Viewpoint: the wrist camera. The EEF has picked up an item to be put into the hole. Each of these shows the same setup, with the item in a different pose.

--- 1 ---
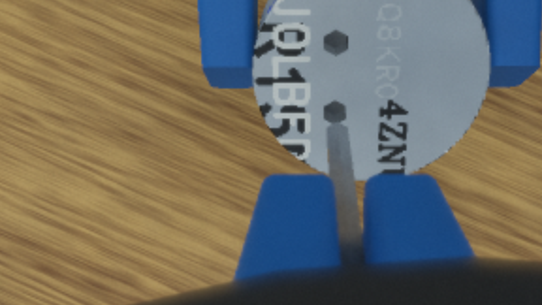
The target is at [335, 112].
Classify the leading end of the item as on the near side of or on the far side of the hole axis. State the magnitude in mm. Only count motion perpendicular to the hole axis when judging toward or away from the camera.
0 mm

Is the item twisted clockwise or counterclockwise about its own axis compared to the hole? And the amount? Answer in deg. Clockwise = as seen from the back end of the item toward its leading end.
0°

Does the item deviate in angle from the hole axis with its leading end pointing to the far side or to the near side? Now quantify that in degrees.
0°

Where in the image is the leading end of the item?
[336, 132]

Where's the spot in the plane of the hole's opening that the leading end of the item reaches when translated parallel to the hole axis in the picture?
[335, 112]

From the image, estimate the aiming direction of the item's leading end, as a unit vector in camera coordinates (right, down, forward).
[0.02, -0.41, 0.91]

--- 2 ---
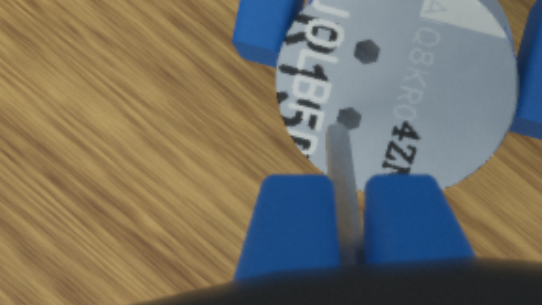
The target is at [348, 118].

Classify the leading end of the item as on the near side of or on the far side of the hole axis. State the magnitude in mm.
0 mm

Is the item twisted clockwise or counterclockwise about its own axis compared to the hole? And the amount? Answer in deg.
Clockwise, 1°

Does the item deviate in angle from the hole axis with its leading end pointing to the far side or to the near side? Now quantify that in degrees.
Far side, 5°

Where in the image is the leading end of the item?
[336, 132]

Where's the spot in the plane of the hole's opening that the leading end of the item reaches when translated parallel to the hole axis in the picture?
[343, 114]

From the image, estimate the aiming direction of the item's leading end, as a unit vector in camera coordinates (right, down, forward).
[0.02, -0.41, 0.91]

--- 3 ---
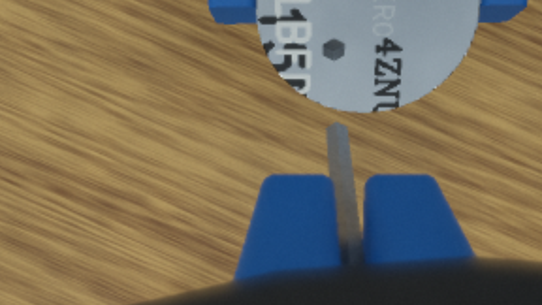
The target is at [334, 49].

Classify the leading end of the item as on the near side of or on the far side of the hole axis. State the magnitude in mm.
Far side, 5 mm

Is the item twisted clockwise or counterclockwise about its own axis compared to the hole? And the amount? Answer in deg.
Counterclockwise, 6°

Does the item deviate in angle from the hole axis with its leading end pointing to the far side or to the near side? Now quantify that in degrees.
Far side, 6°

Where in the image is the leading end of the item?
[337, 132]

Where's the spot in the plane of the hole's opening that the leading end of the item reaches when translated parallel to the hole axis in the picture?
[332, 73]

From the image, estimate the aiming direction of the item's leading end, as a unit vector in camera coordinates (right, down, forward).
[0.02, -0.41, 0.91]

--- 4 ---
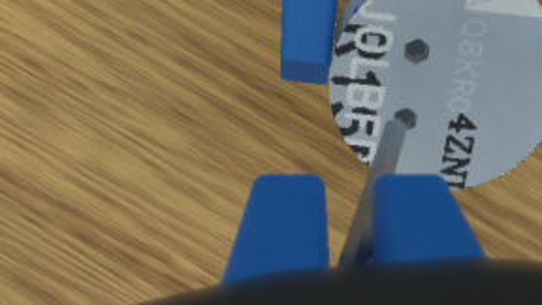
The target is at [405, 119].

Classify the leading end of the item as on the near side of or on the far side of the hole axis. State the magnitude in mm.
Near side, 3 mm

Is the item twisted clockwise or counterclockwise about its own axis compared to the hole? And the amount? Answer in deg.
Clockwise, 4°

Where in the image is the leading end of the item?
[395, 128]

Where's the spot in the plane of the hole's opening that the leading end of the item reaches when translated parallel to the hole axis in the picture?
[392, 103]

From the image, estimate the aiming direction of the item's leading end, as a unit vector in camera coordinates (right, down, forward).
[0.23, -0.42, 0.88]

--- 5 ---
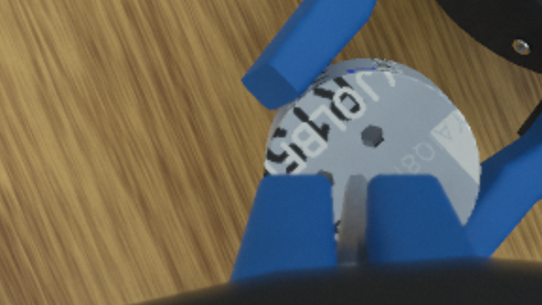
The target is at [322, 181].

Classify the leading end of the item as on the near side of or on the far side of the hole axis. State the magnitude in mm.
Near side, 4 mm

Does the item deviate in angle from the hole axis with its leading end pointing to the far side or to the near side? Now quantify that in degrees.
Far side, 7°

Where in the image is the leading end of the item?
[357, 184]

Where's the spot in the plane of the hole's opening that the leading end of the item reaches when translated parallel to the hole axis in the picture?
[350, 157]

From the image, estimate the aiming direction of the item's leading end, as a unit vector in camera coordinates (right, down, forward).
[0.10, -0.18, 0.98]

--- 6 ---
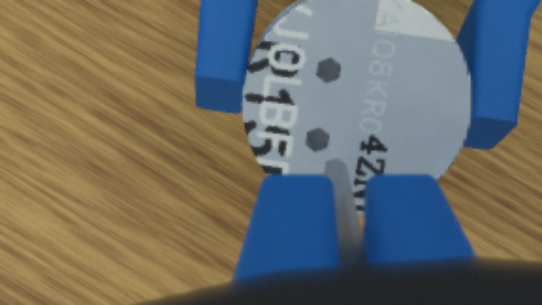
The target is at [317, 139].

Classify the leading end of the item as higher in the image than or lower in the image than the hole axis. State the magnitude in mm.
Lower, 3 mm

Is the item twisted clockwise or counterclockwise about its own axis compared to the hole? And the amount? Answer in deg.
Clockwise, 2°

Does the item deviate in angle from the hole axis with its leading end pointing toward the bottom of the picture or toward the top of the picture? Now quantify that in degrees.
0°

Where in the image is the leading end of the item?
[335, 168]

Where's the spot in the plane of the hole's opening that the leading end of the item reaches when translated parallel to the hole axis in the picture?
[331, 153]

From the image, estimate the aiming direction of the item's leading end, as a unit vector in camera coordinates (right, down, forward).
[0.01, -0.25, 0.97]
